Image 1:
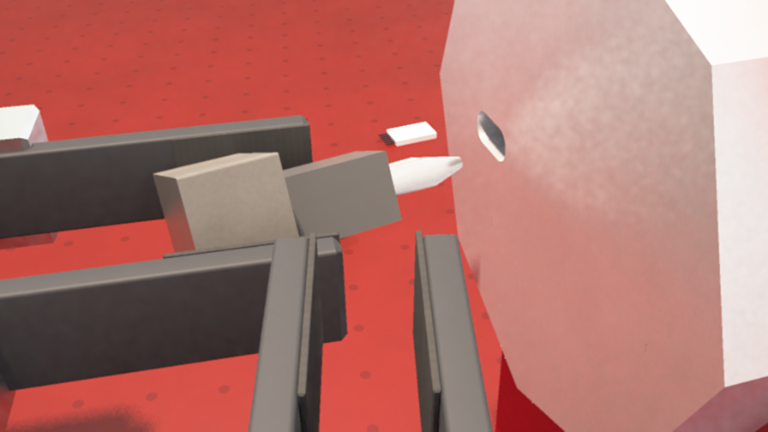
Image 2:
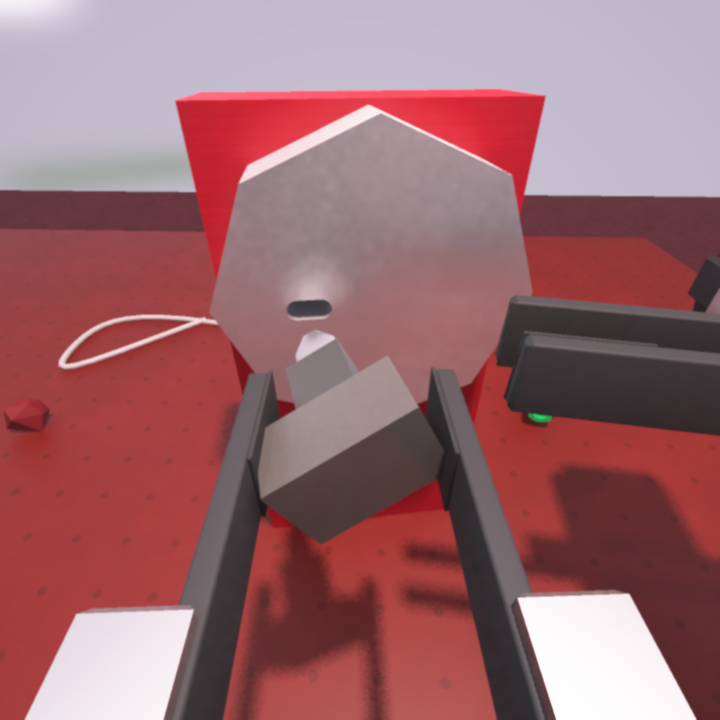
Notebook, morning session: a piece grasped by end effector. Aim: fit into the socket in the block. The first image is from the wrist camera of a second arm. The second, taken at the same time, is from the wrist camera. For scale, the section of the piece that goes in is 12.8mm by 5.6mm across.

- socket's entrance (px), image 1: [490, 135]
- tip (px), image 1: [456, 162]
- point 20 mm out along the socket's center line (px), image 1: [395, 151]
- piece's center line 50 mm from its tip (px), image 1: [214, 230]
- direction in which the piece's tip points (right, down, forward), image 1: [0.90, -0.27, 0.36]
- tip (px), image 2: [310, 335]
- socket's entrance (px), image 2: [309, 310]
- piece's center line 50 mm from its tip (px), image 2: [356, 459]
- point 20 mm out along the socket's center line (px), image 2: [310, 345]
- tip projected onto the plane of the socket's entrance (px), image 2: [310, 323]
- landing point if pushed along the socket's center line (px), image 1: [489, 156]
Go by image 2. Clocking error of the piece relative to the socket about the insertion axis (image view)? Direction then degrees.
CCW 26 deg
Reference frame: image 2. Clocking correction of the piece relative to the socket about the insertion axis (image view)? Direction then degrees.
CW 26 deg
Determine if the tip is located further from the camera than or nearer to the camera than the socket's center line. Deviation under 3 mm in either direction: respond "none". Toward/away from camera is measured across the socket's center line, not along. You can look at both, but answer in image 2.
further
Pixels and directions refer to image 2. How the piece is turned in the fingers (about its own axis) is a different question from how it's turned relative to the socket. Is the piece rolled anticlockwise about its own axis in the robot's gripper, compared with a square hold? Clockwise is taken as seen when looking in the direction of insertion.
yes
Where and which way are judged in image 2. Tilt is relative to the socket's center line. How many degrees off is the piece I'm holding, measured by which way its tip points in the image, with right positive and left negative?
-10°
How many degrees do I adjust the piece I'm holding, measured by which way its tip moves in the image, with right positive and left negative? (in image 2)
10°
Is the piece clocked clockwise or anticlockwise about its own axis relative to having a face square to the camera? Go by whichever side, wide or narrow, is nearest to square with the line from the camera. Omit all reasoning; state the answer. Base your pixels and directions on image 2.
anticlockwise
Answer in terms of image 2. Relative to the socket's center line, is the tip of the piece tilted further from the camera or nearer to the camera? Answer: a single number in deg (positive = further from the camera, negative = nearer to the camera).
0
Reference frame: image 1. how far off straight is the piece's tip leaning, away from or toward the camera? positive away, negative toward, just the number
+8°
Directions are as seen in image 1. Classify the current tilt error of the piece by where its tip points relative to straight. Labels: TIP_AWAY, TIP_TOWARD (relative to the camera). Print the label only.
TIP_AWAY
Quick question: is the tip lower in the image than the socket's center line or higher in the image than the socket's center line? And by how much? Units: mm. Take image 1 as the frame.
lower, 4.1 mm
